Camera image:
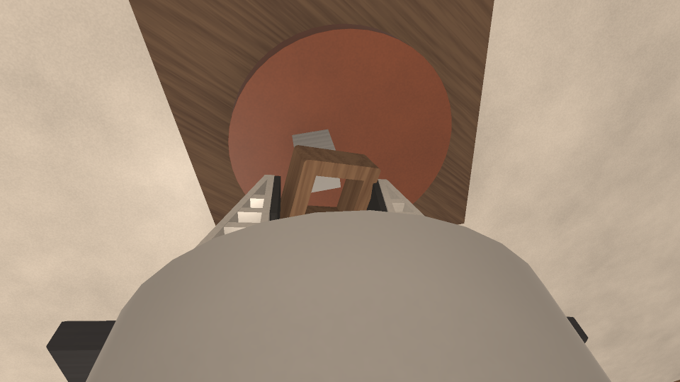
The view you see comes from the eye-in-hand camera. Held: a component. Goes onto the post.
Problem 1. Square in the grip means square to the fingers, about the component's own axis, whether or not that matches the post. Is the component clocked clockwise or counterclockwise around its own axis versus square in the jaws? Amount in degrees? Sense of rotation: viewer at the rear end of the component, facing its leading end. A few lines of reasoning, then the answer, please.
Across its leading end, its midline runs from x=311, y=217 to x=332, y=149
Square in the fingers, that would run from x=319, y=216 to x=324, y=149
So it's rolled about 12° clockwise
=> 12° clockwise
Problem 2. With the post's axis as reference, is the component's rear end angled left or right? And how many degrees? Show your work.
Leading end at x=321, y=184
10 mm back along its center line: x=332, y=200
If it were straight, that would be at x=326, y=202
The difference has a component of 6.5 px right
At about 3.18 px/mm, that's 6.5 / 3.18 = 2.0 mm
Its rear end leans asin(2.0 / 10) = 12° that way, so its leading end points left
=> 12° right
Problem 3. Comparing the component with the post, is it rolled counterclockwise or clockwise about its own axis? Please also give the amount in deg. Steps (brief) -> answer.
Across its leading end, its midline runs from x=311, y=217 to x=332, y=149
Matched to the post, that would run from x=326, y=215 to x=316, y=150
So it's rolled about 24° clockwise
=> 24° clockwise
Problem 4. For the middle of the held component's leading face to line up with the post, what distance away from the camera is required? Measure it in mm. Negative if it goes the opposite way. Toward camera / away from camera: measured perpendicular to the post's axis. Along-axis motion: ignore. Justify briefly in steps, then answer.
Leading end at x=321, y=184, post at x=319, y=174
Gap along the axis ≈ 4.2 mm
Pushed straight on, it lands at x=320, y=178
Its miss has a component of 4.2 px away from the camera
Scale that way ≈ 2.45 px/mm
Offset = 4.2 / 2.45 = 1.7 mm
=> -1.7
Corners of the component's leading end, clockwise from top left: x=294, y=144, x=366, y=154, x=344, y=218, x=276, y=215
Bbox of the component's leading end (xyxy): [276, 144, 366, 218]
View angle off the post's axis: 32°
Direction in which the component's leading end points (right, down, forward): [-0.37, -0.49, 0.79]
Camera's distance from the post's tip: 12.4 cm
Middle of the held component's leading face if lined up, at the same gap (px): x=320, y=180
